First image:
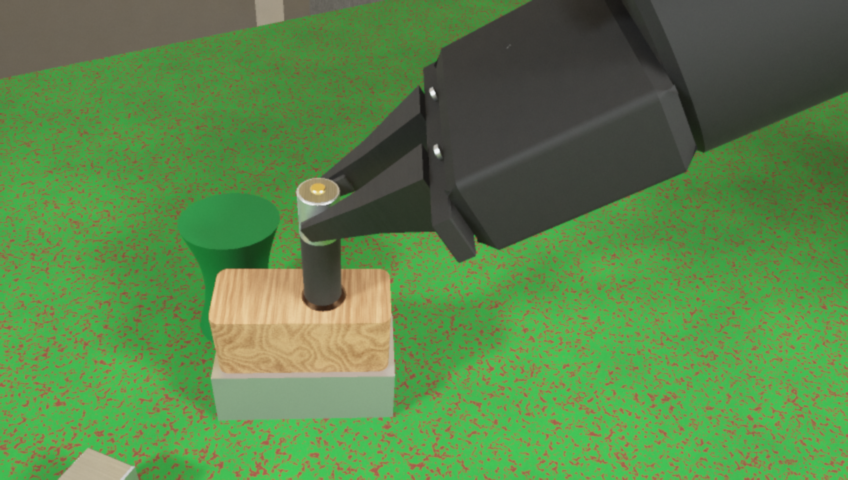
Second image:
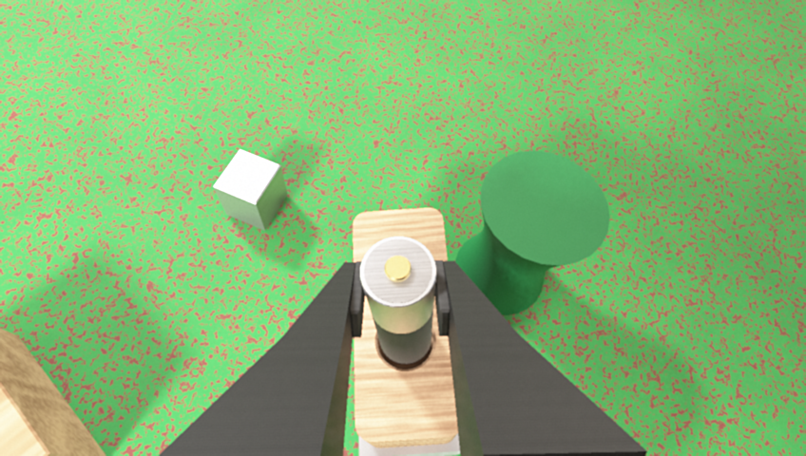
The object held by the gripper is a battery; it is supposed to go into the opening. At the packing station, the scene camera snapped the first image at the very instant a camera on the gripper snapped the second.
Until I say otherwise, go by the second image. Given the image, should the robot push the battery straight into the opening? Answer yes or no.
Yes. It's lined up and straight, so guide it straight in.
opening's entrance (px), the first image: (323, 294)
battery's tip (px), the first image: (322, 292)
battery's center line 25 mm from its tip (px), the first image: (320, 244)
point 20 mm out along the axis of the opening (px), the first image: (322, 257)
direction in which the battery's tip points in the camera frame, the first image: [-0.07, 0.73, 0.68]
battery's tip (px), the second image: (405, 337)
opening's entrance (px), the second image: (405, 340)
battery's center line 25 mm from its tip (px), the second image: (402, 310)
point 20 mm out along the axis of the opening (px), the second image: (403, 319)
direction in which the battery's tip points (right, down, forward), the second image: [0.02, 0.45, 0.89]
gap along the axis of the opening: 1.3 mm
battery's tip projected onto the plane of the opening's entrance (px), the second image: (405, 338)
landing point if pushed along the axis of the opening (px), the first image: (323, 294)
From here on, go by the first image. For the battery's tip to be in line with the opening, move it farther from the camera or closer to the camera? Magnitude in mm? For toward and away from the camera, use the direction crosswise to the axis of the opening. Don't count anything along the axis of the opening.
0.1 mm closer
